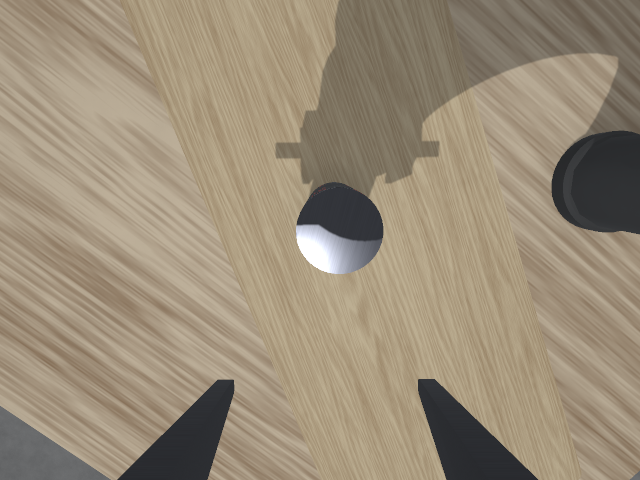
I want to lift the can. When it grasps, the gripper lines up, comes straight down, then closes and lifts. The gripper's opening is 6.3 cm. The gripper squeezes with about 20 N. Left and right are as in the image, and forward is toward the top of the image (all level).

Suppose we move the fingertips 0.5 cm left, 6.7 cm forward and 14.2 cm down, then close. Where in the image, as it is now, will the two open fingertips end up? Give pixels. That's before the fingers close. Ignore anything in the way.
(271, 179) and (363, 178)

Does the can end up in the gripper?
No.
